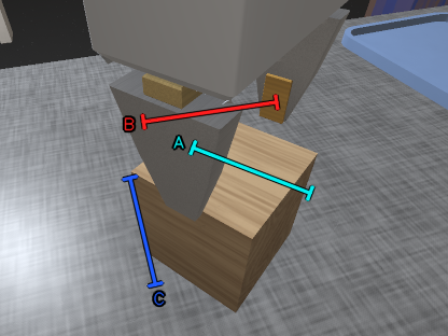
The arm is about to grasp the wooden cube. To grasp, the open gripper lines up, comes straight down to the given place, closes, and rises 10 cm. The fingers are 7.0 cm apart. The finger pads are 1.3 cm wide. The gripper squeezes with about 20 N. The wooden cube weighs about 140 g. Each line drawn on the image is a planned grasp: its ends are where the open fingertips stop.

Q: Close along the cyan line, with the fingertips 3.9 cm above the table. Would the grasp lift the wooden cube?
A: Yes
